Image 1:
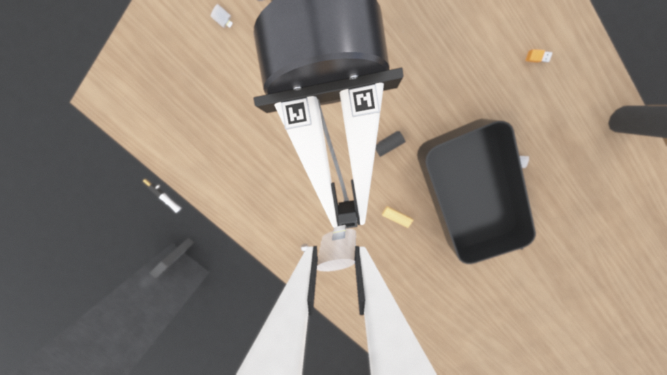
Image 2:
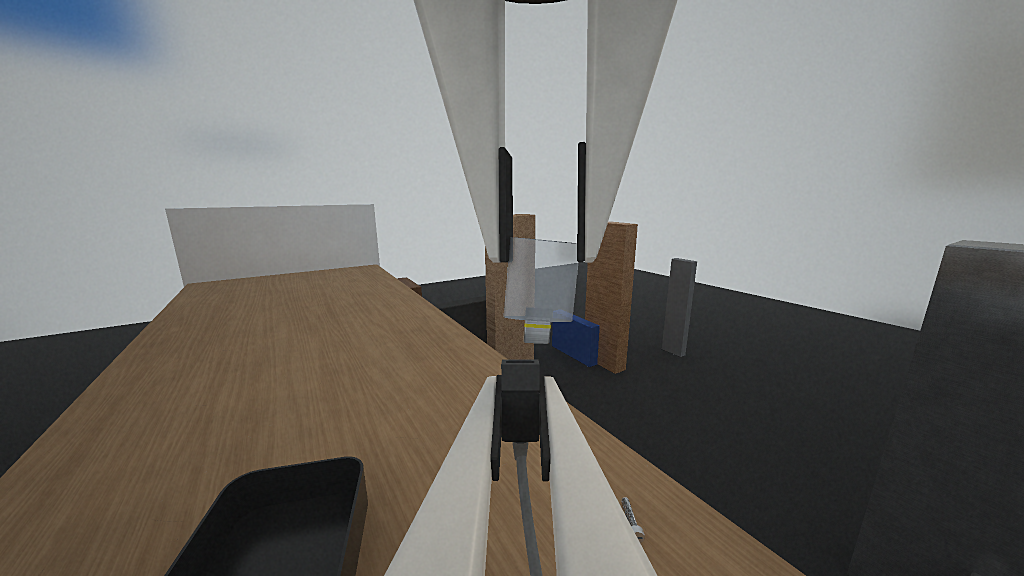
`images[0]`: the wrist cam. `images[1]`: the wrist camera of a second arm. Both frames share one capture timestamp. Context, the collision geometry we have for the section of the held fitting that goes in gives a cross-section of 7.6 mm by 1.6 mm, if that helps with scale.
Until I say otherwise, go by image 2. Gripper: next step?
Swing the held fitting's tail end 5° left, pivoting on its tip. Turn it 10° clockwise, as seen from its tail end. Move the held fitting 4.6 mm left and 4.8 mm farther from the camera. Then push it straight in.

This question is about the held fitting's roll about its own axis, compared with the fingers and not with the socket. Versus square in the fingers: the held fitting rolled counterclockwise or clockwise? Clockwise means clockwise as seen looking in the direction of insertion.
counterclockwise
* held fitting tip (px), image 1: [339, 227]
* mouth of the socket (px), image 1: [348, 225]
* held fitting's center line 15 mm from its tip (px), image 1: [337, 245]
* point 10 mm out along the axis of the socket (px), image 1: [348, 235]
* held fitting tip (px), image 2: [535, 342]
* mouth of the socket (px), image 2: [520, 361]
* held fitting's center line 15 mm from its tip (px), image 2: [541, 290]
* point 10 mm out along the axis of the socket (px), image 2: [520, 328]
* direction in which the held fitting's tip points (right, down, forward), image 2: [-0.09, 0.99, 0.10]
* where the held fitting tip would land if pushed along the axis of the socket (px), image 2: [535, 366]
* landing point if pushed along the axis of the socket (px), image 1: [339, 219]
